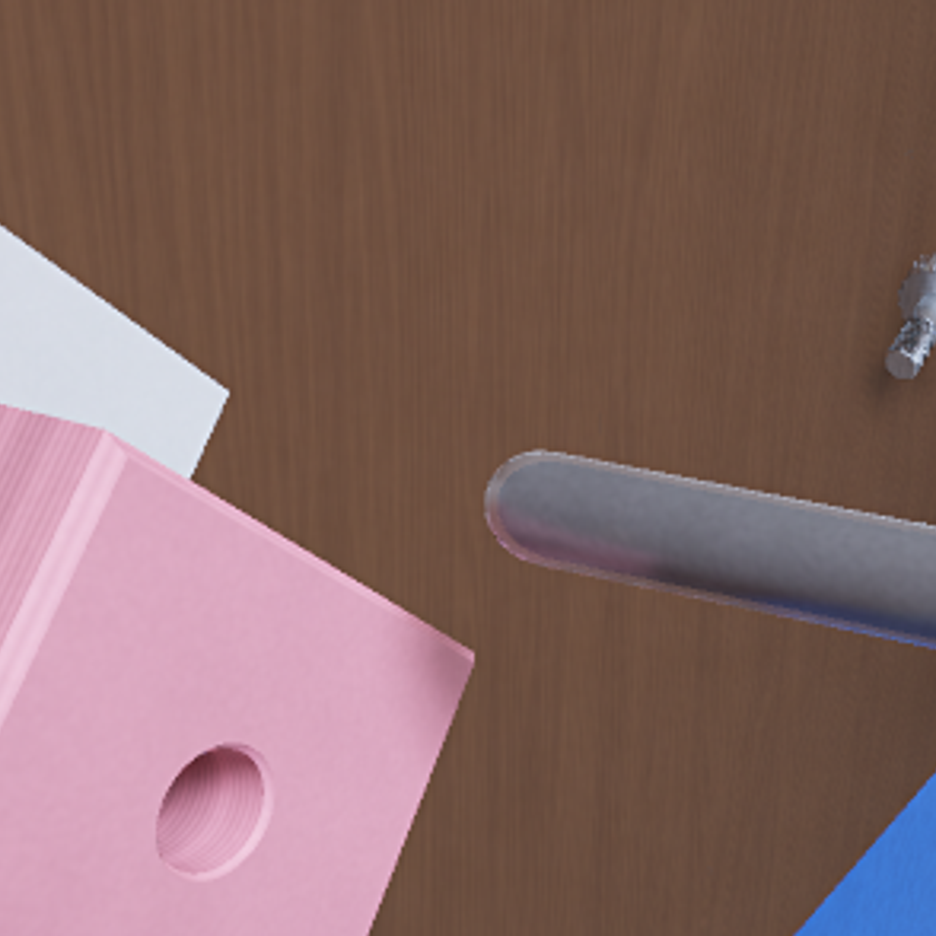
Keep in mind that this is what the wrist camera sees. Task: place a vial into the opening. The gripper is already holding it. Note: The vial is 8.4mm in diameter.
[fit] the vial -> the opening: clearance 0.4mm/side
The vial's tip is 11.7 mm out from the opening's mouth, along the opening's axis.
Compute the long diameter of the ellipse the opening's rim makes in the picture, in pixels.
134 px

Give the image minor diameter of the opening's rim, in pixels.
94 px

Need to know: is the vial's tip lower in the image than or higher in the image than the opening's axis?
higher

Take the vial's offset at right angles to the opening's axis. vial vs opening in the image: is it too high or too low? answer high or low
high

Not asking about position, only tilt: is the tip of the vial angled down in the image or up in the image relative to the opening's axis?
down

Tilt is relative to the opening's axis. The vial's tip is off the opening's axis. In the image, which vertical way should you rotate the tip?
Up

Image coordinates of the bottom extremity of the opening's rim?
(200, 875)

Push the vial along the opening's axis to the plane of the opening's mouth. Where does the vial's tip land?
(357, 465)

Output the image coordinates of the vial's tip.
(497, 498)

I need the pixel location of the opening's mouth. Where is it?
(218, 812)

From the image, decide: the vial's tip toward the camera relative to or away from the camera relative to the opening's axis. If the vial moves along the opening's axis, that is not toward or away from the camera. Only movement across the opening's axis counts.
away

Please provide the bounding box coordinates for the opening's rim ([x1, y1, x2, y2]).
[162, 750, 269, 875]
